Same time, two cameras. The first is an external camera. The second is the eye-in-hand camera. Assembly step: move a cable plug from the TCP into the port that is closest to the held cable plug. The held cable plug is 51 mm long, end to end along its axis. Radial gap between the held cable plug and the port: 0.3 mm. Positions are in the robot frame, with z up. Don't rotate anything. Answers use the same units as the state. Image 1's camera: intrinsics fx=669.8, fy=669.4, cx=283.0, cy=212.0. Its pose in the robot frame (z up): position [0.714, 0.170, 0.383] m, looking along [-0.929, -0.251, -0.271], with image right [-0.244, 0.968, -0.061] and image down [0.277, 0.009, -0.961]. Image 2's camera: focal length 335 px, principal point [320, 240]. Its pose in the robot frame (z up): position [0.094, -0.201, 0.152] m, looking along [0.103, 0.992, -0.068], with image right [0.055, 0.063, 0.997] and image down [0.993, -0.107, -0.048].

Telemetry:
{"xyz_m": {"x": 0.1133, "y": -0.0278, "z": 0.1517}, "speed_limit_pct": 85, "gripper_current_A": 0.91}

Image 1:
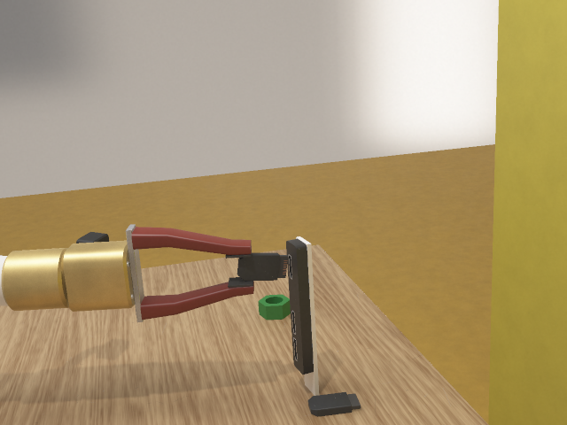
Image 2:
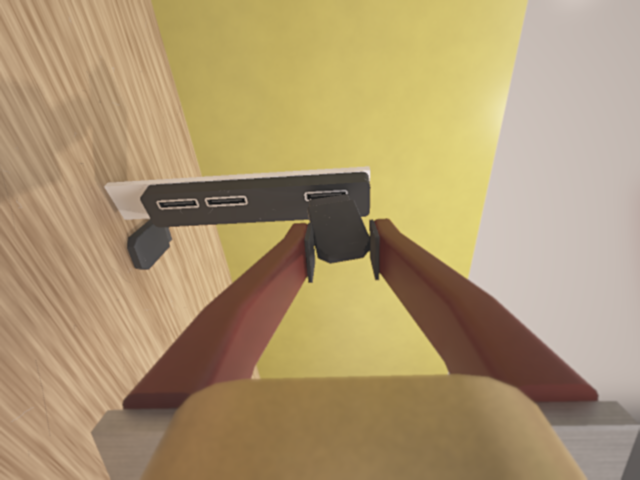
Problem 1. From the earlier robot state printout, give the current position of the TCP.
{"x": 0.1133, "y": -0.0278, "z": 0.1517}
